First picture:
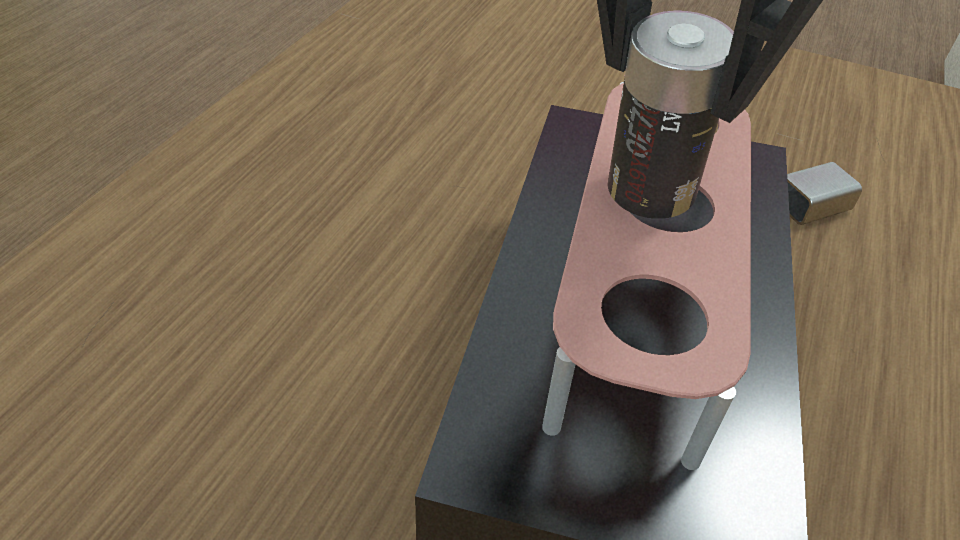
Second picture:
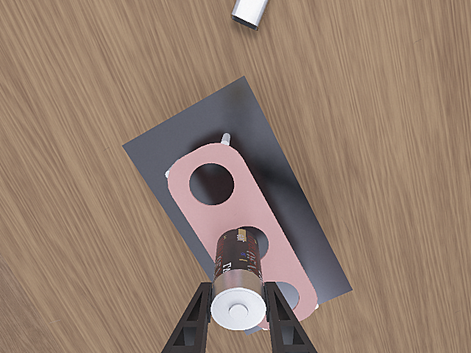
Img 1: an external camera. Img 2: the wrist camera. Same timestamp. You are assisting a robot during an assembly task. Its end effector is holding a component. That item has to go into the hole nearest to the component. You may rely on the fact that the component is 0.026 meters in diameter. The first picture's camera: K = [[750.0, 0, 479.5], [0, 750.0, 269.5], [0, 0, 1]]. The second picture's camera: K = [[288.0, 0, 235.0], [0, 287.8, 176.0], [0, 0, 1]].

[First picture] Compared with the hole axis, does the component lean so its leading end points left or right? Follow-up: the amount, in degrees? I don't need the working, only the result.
right, 2 degrees

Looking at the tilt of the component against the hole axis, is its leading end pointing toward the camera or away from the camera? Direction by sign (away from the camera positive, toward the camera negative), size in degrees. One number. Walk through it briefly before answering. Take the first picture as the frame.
Leading end at [651, 188]
50 mm back along its center line: [685, 38]
If it were straight, that would be at [694, 30]
The difference has a component of 8.5 px toward the camera
At about 1.91 px/mm, that's 8.5 / 1.91 = 4.5 mm
Its tail end leans asin(4.5 / 50) = 5° that way, so its leading end points away from the camera
Final answer: 5

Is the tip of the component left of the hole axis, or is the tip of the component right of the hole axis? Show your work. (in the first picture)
Leading end at [651, 188], hole at [668, 201]
Gap along the axis ≈ 1.2 mm
Pushed straight in, it lands at [650, 191]
Its miss has a component of 19.6 px left
Scale that way ≈ 3.47 px/mm
Offset = 19.6 / 3.47 = 5.6 mm
Final answer: left

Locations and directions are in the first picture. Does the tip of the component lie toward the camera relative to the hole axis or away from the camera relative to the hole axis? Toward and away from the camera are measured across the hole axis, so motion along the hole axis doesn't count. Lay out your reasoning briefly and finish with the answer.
The first picture: leading end at [651, 188], hole at [668, 201]
The second picture: leading end at [237, 246], hole at [247, 245]
Let g be the gap along the axis, d the offset away from the first picture's camera, and s the offset to the right in the first picture
s ≈ -5.6 mm
In the first picture it looks 2.5 mm out along the axis: 0.79 g + 0.61 d + 0.01 s = 2.5
In the second picture it looks 0.2 mm out along the axis: 0.5 g - 0.82 d - 0.29 s = 0.2
Solving: g = 1.3 mm, d = 2.5 mm
Final answer: away

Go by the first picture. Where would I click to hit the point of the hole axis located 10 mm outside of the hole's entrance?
[676, 174]

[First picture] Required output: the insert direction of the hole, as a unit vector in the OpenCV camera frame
[-0.05, 0.70, 0.71]

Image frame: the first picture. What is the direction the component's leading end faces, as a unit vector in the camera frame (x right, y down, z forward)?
[0.01, 0.65, 0.76]

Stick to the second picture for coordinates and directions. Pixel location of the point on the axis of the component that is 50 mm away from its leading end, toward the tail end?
[238, 310]

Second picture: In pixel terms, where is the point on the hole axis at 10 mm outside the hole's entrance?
[248, 254]

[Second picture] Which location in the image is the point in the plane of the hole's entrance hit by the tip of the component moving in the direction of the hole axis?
[237, 245]

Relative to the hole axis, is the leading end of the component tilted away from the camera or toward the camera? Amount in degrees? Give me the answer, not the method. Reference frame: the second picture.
toward, 5 degrees

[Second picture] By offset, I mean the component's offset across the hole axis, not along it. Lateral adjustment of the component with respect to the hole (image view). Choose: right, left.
Right
